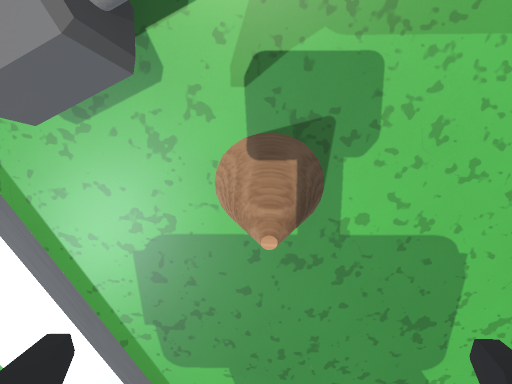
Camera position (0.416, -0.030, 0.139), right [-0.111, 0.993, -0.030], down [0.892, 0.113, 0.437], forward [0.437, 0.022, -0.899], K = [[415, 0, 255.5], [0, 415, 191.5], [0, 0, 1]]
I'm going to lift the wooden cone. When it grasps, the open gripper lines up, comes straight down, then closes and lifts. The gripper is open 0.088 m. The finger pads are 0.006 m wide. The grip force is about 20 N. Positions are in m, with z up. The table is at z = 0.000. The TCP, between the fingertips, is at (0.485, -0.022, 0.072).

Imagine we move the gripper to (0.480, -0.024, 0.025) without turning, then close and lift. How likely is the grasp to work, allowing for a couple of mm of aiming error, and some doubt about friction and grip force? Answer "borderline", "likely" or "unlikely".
likely

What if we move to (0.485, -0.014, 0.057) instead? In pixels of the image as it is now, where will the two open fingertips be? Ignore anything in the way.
(125, 301) and (475, 305)

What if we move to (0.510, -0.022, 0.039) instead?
(121, 322) and (399, 326)

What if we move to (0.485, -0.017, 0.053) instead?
(119, 290) and (457, 293)
